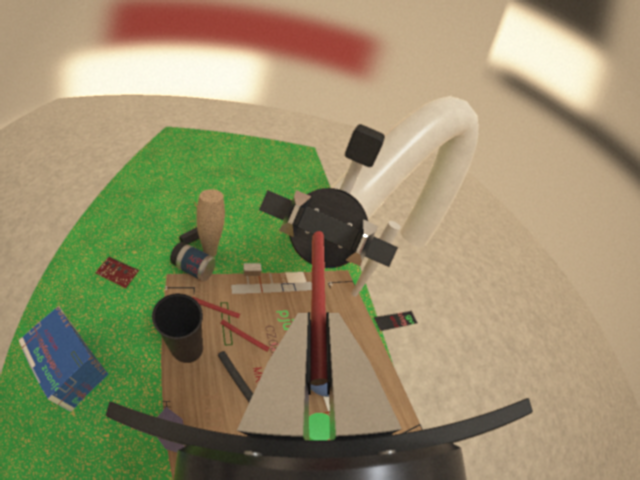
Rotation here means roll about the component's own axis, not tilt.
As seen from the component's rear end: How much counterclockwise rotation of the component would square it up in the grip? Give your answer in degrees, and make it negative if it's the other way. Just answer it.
16.3
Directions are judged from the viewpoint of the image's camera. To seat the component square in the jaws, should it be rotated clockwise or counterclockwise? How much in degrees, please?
Counterclockwise, 16.3°
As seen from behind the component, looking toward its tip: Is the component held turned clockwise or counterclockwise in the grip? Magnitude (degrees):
Clockwise, 16.3°
